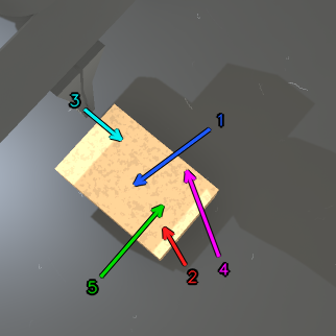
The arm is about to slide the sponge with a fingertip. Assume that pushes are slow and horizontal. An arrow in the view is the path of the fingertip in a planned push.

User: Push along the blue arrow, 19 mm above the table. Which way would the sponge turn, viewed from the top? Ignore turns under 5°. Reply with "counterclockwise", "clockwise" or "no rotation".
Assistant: no rotation
